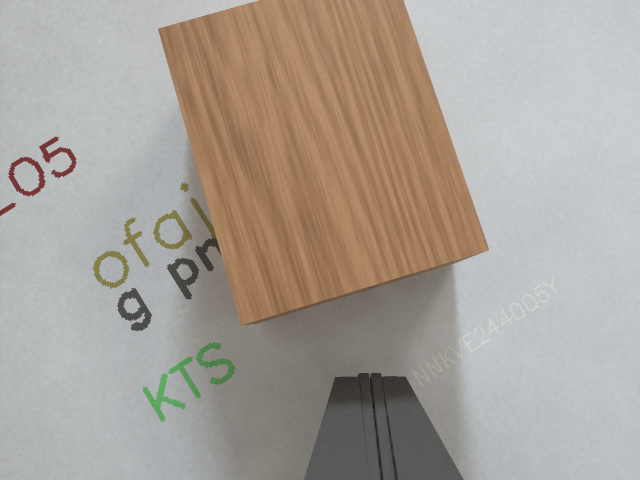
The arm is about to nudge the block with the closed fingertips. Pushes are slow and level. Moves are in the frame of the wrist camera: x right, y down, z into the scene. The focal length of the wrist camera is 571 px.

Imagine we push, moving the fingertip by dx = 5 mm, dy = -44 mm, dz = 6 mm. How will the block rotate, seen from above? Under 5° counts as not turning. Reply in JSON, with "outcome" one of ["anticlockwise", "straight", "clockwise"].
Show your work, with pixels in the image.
The push goes from (368, 395) to (389, 181).
In the image, it goes mostly up.
The center of mass is at (319, 157). Projected to the push's height, it's at (319, 165).
The push's line passes right of the center of mass.
Pushing up, right of the center of mass, turns it counterclockwise.
Answer: {"outcome": "anticlockwise"}

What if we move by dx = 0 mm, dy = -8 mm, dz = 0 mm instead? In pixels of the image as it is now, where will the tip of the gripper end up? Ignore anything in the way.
(368, 356)
